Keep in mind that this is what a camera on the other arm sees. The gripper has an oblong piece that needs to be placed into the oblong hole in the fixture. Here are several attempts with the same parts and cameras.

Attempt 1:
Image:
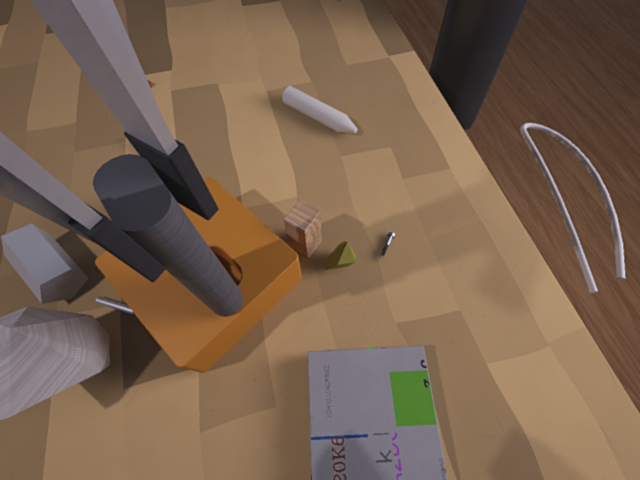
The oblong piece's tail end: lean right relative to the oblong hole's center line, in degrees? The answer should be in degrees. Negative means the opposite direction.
-0.7
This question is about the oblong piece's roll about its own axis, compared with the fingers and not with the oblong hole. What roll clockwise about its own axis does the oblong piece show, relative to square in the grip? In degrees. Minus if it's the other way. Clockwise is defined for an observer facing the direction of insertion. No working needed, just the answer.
+19.6
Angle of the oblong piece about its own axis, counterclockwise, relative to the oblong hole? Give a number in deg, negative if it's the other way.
-7.9
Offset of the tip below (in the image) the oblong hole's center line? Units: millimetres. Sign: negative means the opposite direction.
+14.8
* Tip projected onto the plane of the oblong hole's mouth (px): (220, 291)
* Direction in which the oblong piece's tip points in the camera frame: [0.02, 0.47, 0.88]

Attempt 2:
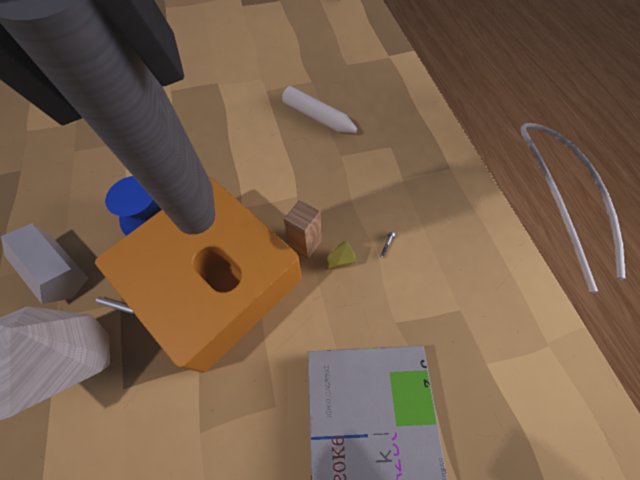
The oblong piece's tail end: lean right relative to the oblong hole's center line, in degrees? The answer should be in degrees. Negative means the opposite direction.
+1.7
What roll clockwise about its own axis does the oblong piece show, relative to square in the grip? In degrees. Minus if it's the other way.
+6.6
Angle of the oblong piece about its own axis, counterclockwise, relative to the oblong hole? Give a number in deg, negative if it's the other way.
-34.2
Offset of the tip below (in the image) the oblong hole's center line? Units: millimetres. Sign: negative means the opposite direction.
-13.5
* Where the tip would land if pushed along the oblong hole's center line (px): (223, 248)
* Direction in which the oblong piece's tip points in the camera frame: [-0.02, 0.40, 0.92]

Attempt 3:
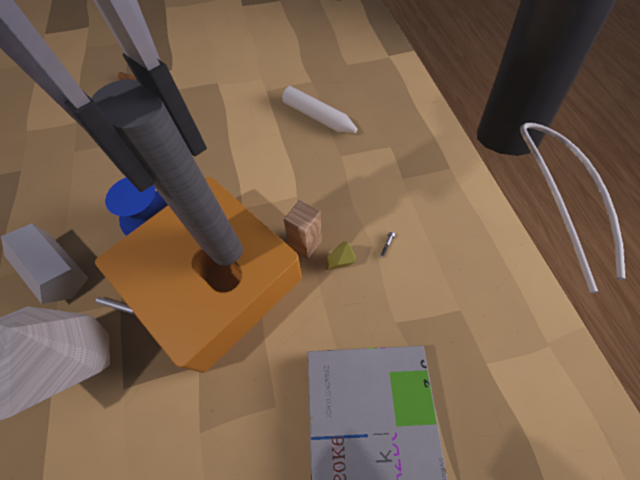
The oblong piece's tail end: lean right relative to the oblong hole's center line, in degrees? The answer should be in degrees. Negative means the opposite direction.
-4.5
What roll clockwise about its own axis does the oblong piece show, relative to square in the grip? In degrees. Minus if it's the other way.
-0.6
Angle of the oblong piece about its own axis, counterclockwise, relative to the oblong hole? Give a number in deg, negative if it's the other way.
-0.2
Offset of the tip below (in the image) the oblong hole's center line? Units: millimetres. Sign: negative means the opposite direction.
-13.3
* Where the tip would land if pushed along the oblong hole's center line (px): (222, 248)
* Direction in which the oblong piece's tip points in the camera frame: [0.09, 0.53, 0.84]

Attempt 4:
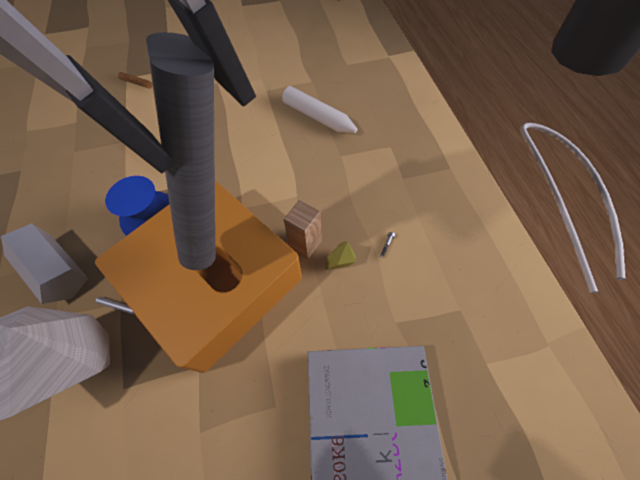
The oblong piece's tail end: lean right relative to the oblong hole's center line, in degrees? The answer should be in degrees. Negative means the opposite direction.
+13.5
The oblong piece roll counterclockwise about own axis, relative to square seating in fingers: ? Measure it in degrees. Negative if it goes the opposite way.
-17.4
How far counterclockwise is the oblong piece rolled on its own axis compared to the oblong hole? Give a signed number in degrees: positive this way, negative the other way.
-25.2
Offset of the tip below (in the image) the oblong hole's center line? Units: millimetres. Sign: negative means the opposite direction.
-3.3
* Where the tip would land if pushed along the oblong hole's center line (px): (209, 263)
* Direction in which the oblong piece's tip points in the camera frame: [-0.22, 0.66, 0.72]

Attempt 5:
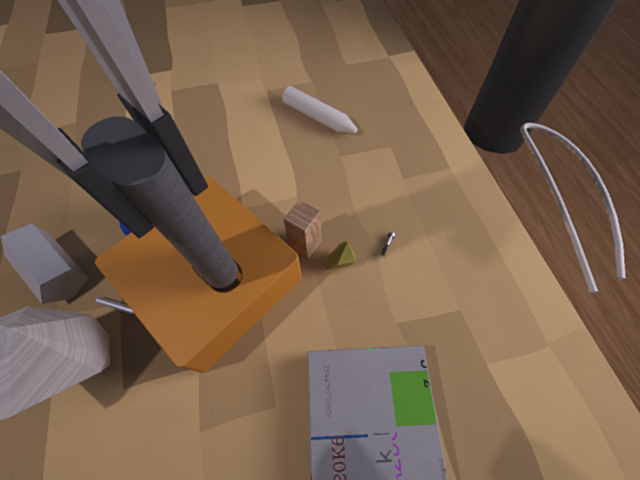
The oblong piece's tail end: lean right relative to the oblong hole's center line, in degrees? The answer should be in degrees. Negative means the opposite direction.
0.0
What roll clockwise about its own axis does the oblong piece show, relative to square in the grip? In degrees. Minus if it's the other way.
0.0
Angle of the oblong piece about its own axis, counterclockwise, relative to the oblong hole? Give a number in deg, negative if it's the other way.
0.0
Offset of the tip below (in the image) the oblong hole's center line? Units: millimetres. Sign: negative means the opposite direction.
0.0
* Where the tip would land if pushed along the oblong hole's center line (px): (216, 268)
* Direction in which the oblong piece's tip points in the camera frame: [0.01, 0.45, 0.89]

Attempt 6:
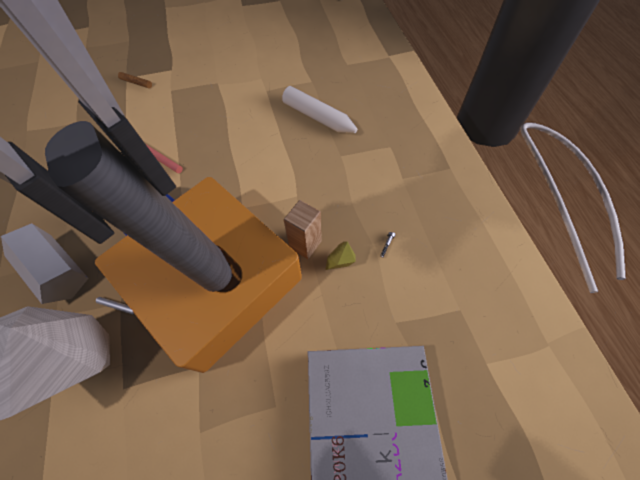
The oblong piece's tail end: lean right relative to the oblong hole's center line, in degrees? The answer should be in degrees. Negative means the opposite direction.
-11.0
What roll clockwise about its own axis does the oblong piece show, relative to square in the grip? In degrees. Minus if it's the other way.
+13.1
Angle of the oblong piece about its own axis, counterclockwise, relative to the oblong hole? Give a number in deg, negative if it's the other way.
-12.9
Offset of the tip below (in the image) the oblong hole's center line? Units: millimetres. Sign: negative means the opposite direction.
+0.7
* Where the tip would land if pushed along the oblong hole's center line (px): (213, 269)
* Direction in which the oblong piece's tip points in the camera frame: [0.20, 0.47, 0.86]

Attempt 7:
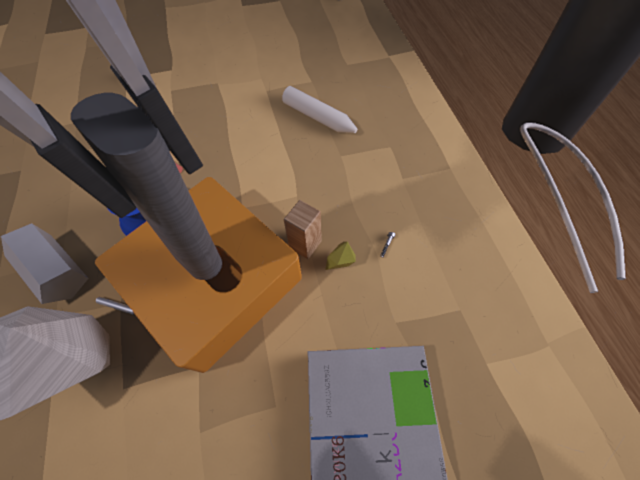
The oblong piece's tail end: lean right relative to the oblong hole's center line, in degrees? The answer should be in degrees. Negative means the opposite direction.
+3.4
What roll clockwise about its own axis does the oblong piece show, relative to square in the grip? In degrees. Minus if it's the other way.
-8.8
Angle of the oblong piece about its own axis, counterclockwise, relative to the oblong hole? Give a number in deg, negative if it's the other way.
+1.8
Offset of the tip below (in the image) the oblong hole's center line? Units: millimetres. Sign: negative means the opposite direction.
-3.1
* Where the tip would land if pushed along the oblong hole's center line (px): (202, 263)
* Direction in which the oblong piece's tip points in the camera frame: [-0.05, 0.49, 0.87]

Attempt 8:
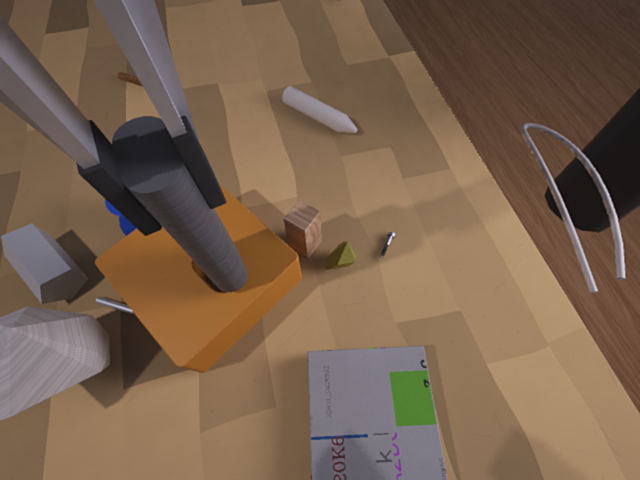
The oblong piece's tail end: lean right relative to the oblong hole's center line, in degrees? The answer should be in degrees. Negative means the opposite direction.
-0.1
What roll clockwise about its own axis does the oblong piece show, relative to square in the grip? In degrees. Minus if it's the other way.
0.0
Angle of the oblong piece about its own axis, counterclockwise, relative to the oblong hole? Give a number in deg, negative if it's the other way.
-19.5
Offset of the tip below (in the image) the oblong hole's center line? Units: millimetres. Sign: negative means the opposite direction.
+1.0
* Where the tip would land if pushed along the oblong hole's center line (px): (229, 269)
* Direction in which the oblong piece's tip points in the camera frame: [0.01, 0.45, 0.89]
